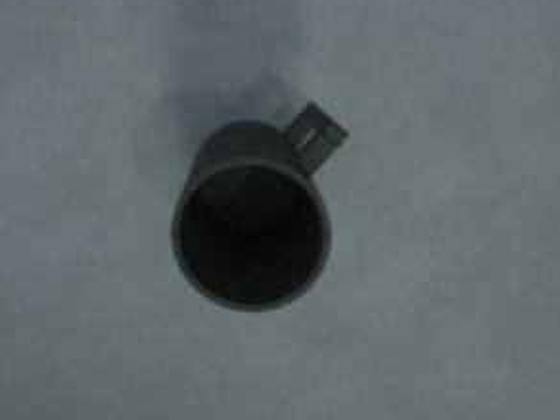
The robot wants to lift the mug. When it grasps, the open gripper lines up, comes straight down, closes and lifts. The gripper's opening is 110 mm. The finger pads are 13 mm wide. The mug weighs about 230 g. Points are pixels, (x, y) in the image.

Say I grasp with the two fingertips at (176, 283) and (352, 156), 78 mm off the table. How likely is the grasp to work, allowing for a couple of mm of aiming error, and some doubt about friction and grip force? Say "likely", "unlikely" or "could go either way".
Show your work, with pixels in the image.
Way in: clear.
The fingers overlap it by 25 mm from their tips.
Width at the pads: 71 mm
Once gripped, the pads press on it head-on.
Weight: about 230 g
Center of mass: (256, 188), 11 mm horizontally from the middle of where it's gripped
The pads can hold that.
Answer: likely
